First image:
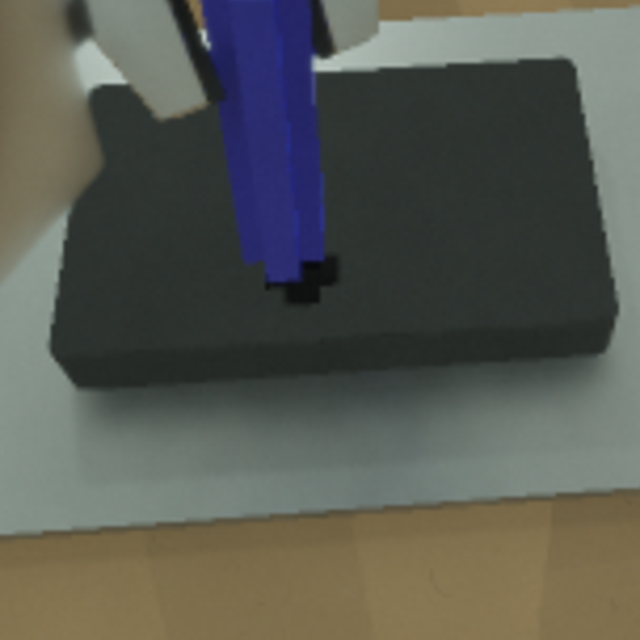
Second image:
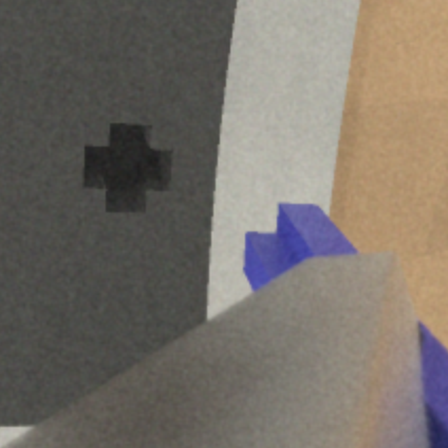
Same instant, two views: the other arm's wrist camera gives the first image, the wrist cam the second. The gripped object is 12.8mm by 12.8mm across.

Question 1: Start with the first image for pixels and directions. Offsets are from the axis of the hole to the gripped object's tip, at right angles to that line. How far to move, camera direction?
16 mm away from the camera.

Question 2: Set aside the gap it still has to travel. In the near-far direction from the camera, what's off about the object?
It's too near the camera.

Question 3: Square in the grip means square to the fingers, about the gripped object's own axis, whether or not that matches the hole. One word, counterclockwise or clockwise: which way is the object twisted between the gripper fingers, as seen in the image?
clockwise

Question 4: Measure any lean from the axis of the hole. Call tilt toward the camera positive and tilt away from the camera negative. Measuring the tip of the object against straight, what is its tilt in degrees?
+5°

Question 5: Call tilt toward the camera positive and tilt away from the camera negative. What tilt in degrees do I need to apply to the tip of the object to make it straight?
-5°

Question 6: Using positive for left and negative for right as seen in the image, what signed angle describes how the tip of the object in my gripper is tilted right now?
5°

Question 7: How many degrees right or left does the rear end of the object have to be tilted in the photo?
5° left.
